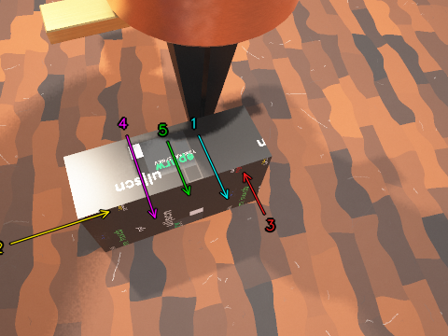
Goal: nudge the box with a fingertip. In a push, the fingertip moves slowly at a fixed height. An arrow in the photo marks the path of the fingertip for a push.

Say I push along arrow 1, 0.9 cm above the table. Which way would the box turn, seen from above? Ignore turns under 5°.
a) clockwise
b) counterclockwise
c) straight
a
